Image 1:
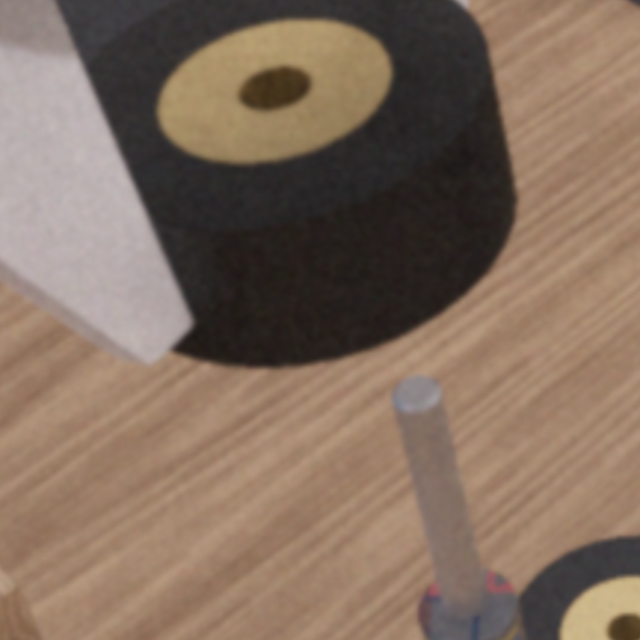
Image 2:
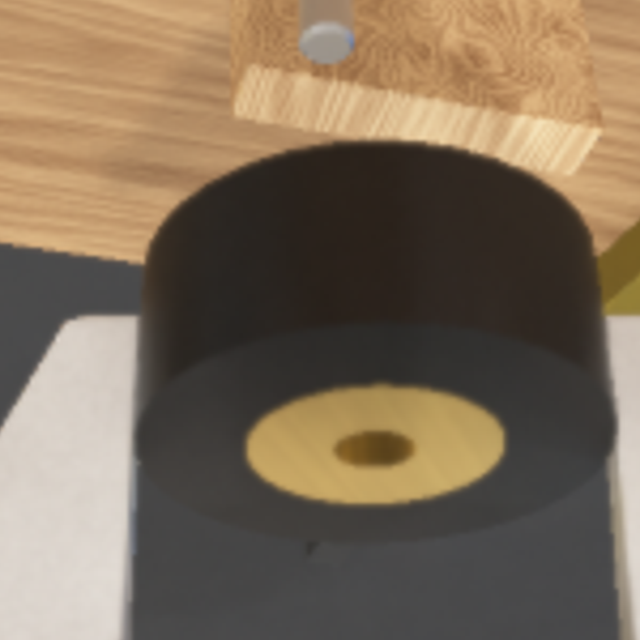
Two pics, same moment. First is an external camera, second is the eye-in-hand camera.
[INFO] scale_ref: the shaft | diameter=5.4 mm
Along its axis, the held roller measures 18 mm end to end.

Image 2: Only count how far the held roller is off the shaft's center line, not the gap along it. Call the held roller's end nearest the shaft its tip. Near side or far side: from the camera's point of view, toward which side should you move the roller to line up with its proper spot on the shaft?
Near side
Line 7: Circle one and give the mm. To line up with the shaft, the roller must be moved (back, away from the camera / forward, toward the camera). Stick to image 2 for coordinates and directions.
Forward, toward the camera, 5 mm
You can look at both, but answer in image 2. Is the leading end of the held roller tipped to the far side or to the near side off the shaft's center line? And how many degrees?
2° to the near side
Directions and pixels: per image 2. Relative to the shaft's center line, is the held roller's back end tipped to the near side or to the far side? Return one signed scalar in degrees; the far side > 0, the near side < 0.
2
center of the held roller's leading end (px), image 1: [315, 230]
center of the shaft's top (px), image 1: [415, 390]
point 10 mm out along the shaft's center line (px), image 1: [399, 322]
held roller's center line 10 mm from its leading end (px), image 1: [292, 151]
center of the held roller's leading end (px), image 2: [368, 277]
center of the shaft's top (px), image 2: [327, 47]
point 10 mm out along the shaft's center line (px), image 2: [330, 126]
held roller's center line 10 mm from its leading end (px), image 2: [372, 372]
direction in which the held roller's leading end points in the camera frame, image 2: [-0.01, -0.87, 0.49]
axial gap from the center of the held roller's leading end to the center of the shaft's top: 24 mm
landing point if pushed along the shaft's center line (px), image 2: [357, 85]
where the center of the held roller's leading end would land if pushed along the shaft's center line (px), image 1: [358, 395]
